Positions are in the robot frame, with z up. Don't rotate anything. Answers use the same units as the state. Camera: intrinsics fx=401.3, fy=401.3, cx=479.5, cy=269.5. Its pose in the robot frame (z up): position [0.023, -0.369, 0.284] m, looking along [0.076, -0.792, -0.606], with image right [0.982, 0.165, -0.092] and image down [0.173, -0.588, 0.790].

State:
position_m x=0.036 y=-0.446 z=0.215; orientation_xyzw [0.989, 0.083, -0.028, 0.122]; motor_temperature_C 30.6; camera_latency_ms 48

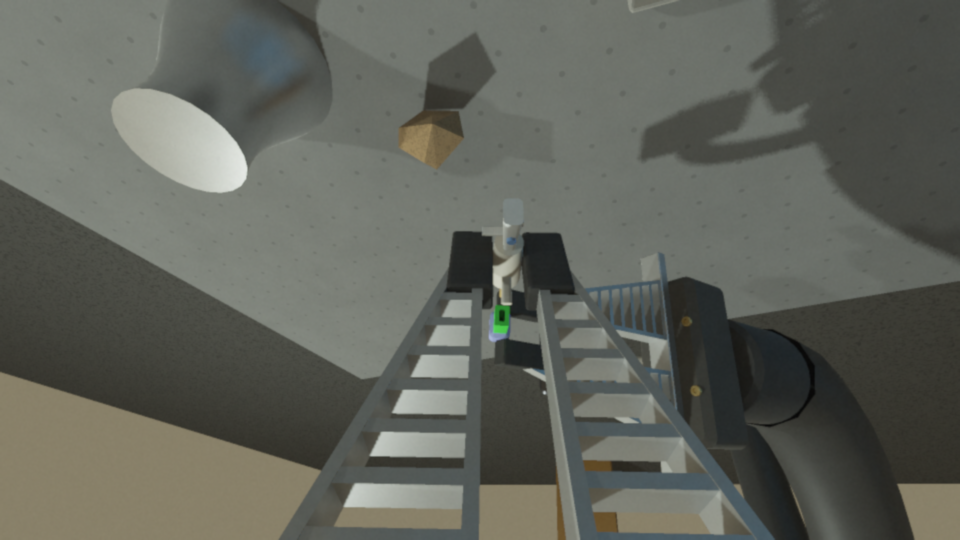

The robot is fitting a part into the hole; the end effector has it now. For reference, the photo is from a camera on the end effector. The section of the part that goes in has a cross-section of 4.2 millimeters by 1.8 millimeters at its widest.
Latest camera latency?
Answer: 48 ms
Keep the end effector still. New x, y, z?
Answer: x=0.036 y=-0.446 z=0.215
